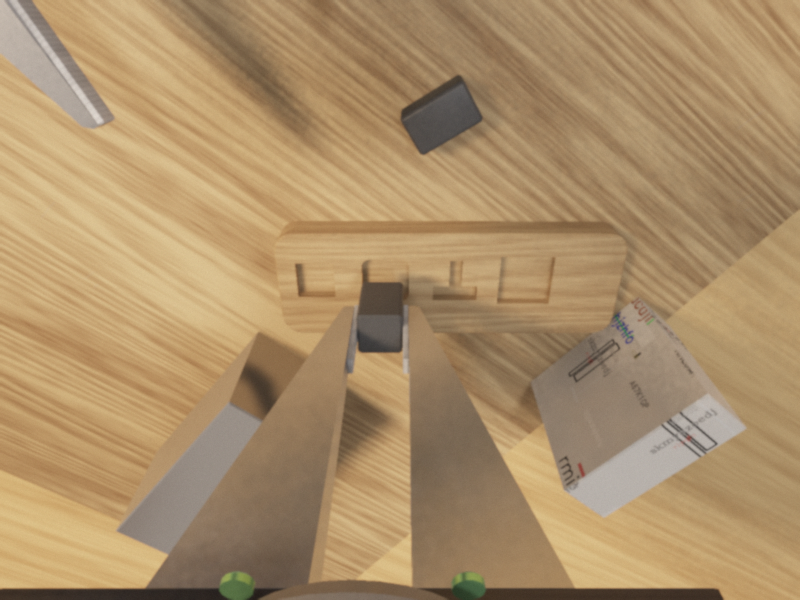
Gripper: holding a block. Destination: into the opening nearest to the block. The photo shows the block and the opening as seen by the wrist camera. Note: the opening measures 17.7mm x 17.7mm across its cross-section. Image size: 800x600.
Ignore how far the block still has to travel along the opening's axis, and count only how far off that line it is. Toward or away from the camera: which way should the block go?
Away from the camera
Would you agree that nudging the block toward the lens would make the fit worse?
Yes
